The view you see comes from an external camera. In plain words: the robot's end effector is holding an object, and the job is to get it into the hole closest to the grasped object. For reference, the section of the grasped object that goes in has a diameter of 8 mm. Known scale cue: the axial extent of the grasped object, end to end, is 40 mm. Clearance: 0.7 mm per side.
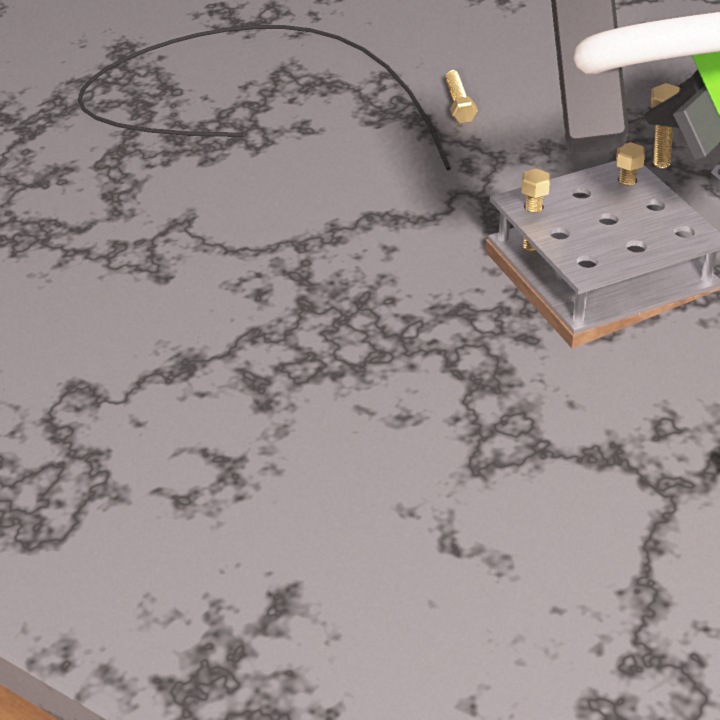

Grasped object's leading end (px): (662, 162)
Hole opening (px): (655, 205)
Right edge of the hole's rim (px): (665, 206)
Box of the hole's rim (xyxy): [645, 199, 665, 210]
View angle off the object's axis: 50 degrees
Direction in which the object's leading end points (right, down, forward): [0.11, 0.67, 0.73]
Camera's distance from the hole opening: 69.1 cm
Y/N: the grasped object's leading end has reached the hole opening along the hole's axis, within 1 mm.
No
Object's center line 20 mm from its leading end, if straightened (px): (667, 124)
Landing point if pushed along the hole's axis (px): (656, 205)
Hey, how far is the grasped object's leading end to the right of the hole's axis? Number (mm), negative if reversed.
0.4
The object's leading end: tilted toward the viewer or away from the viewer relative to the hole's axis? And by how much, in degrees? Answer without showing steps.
8 degrees away
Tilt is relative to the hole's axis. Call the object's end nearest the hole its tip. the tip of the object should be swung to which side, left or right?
left
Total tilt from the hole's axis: 9 degrees
